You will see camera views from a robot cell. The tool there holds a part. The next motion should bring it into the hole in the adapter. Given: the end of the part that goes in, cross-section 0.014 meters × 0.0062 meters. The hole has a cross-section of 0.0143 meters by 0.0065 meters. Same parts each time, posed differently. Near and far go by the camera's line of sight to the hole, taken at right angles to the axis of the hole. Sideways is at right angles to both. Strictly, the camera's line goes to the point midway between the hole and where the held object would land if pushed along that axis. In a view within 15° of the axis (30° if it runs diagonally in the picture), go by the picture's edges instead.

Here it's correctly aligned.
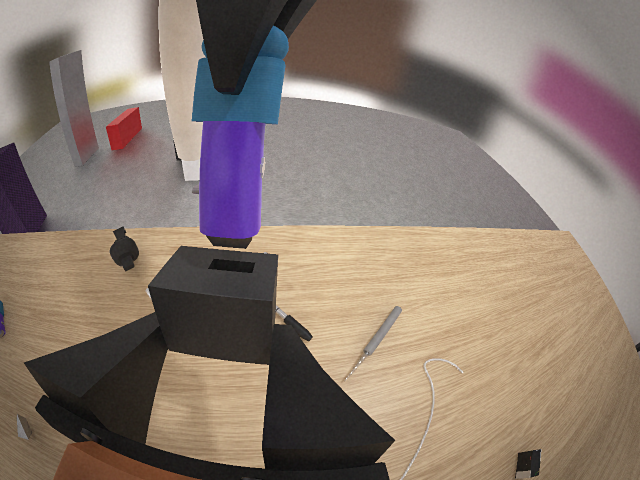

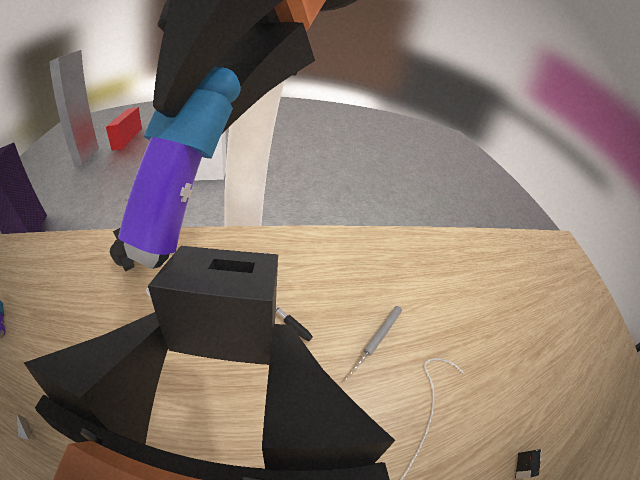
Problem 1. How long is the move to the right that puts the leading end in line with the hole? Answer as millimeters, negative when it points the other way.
28.2
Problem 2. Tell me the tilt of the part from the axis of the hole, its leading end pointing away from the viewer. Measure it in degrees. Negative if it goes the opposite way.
-14

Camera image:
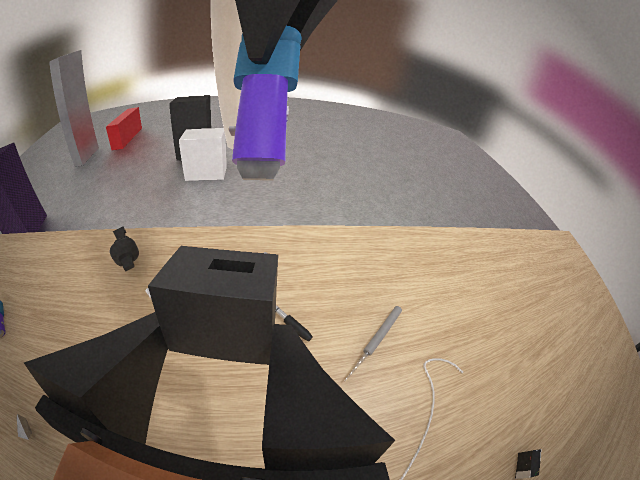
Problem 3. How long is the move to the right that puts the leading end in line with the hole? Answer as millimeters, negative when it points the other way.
-8.2
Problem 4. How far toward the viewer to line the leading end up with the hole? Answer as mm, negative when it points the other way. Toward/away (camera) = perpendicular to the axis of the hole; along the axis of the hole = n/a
13.3
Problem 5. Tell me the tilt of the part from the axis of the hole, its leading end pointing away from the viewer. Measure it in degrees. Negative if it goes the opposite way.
-18

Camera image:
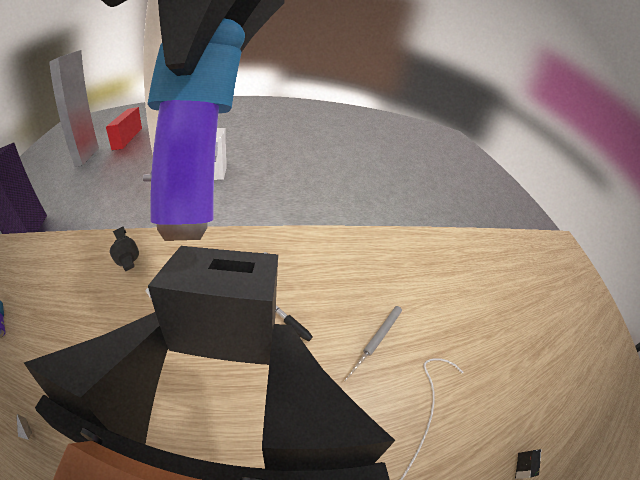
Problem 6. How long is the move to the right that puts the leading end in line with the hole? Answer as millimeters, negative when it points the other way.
14.4
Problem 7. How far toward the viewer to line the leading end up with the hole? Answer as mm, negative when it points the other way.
-3.0
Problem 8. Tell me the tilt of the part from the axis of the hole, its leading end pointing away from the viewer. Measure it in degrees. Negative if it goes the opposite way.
-8

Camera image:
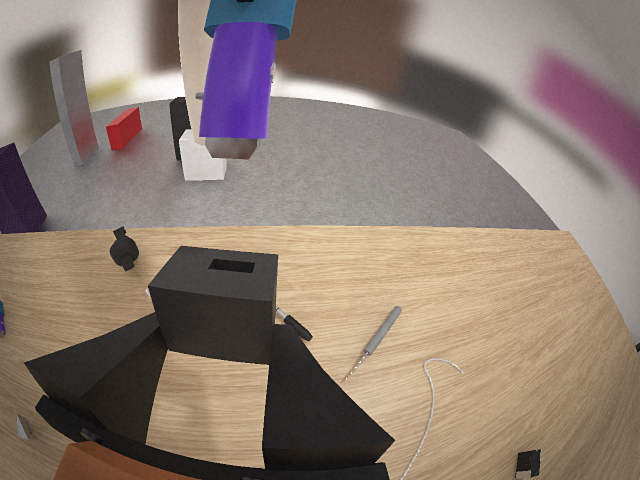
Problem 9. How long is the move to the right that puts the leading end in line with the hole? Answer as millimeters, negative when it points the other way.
0.0
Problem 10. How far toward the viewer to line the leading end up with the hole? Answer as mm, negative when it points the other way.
0.0
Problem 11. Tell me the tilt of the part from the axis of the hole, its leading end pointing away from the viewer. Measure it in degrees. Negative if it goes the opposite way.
0

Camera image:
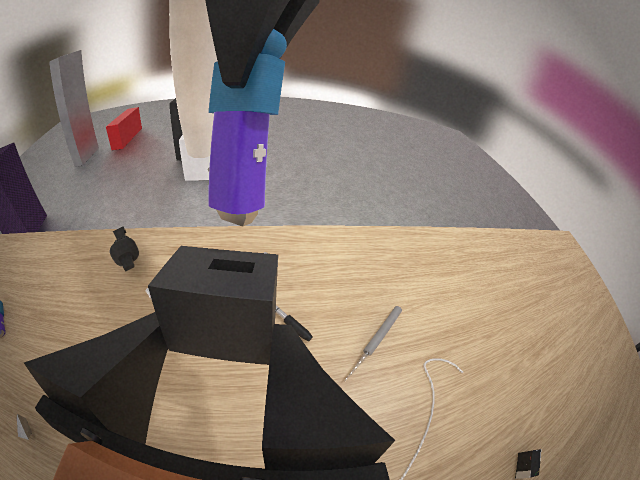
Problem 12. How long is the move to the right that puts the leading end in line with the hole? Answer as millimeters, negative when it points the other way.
-1.7
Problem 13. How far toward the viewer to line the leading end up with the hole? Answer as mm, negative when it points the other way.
11.2
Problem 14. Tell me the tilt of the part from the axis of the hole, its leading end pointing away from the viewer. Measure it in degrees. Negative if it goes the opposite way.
0

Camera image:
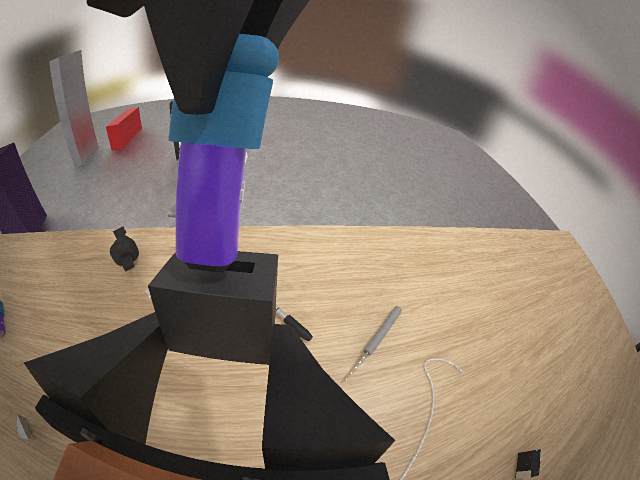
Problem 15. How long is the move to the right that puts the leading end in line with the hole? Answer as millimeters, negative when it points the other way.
7.6
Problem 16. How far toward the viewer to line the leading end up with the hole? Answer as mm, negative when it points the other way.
-3.8
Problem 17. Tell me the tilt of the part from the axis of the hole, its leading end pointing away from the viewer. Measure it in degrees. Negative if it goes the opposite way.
3

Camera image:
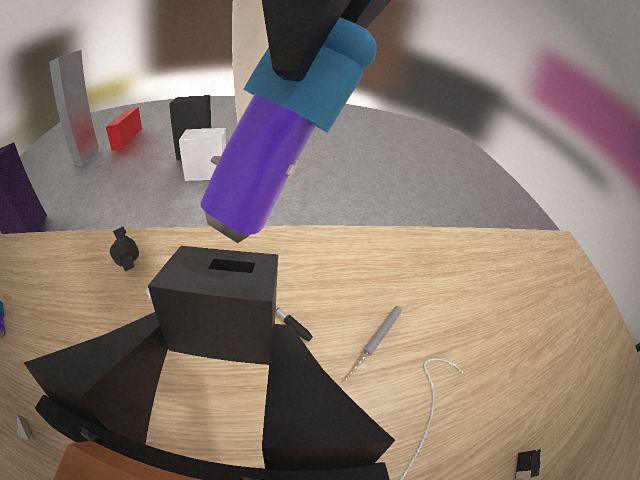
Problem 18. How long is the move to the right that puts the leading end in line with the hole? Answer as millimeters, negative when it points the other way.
1.4
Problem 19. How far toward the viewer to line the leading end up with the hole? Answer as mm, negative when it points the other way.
-4.7
